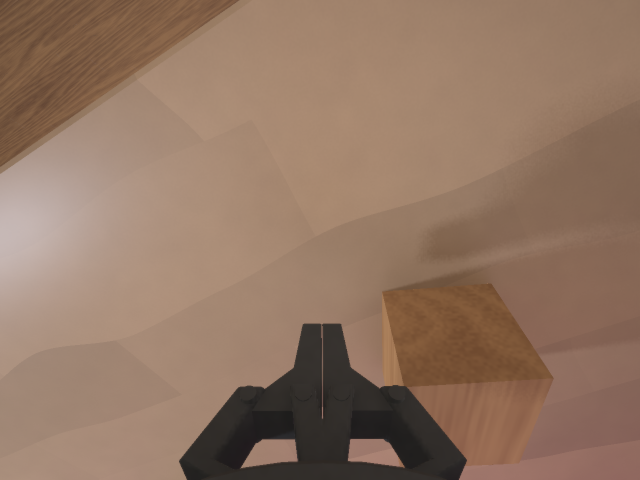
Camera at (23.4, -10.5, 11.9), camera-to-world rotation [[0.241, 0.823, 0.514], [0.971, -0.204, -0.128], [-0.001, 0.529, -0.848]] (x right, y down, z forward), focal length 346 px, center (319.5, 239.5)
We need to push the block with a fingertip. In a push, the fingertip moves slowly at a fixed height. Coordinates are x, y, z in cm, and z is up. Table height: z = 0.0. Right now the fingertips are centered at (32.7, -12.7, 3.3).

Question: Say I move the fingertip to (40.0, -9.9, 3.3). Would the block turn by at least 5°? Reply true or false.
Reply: true

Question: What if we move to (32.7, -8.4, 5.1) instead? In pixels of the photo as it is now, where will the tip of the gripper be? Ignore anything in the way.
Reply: (462, 360)
